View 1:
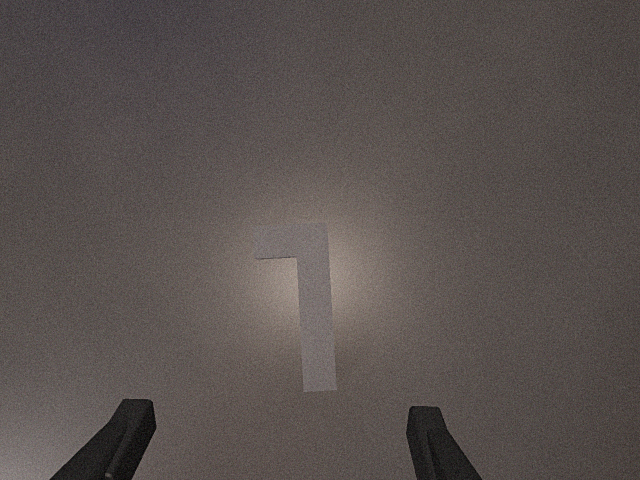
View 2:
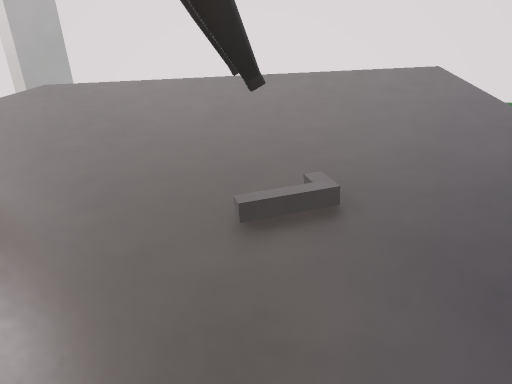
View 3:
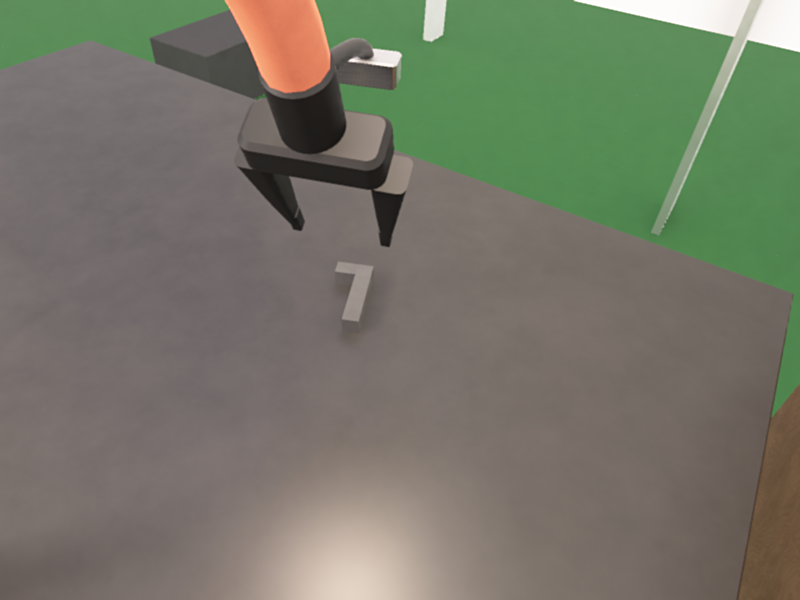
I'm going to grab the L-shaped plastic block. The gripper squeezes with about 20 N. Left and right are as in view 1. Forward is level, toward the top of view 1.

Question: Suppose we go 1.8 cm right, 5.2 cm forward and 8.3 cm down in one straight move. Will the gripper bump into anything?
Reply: No.
